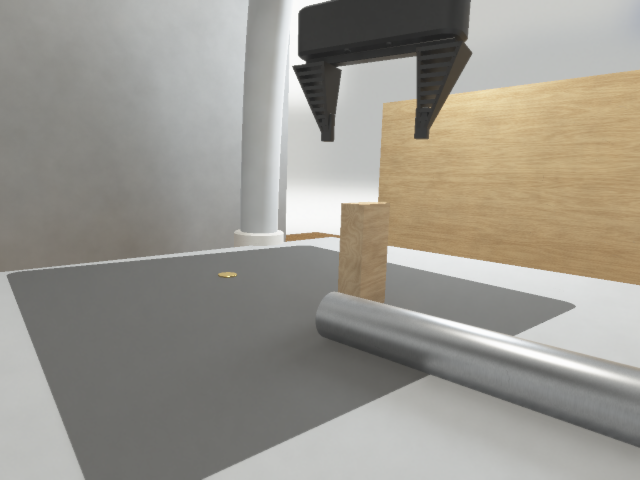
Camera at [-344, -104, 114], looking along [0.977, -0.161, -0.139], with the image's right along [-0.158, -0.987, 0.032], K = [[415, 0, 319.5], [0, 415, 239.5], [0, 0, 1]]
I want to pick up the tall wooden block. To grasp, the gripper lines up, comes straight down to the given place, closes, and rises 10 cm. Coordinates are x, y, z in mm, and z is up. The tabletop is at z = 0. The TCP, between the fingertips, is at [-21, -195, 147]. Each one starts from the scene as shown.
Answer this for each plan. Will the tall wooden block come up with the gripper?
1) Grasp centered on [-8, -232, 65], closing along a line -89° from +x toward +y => No
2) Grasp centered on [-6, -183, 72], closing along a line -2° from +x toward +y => No
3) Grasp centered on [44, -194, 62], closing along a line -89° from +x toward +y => No
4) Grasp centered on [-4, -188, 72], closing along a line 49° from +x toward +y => Yes
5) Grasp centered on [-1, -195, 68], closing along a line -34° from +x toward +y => No
